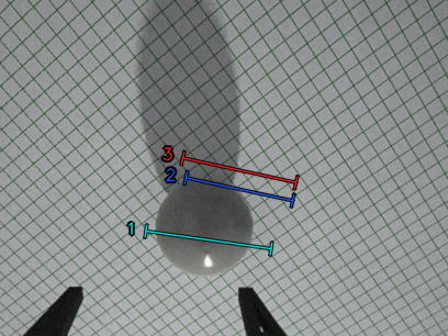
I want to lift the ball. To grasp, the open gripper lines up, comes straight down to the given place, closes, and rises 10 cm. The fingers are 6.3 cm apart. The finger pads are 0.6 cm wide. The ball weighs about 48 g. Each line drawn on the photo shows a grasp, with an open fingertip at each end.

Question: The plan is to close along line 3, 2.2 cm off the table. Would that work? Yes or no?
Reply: No
